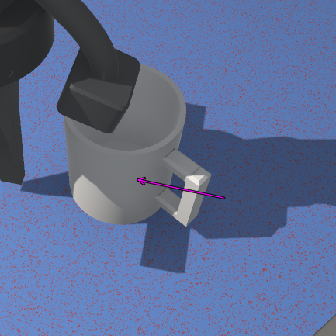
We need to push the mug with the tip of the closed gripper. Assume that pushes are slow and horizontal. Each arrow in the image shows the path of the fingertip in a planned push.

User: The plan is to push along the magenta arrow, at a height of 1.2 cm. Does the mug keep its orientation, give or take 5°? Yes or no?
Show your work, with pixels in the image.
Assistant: The push goes from (223, 197) to (138, 179).
In the image, it goes mostly left.
The center of mass is at (128, 157). Projected to the push's height, it's at (126, 176).
The push's line passes through the center of mass.
Pushing left, through the center of mass, slides it with almost no turn.
Answer: Yes
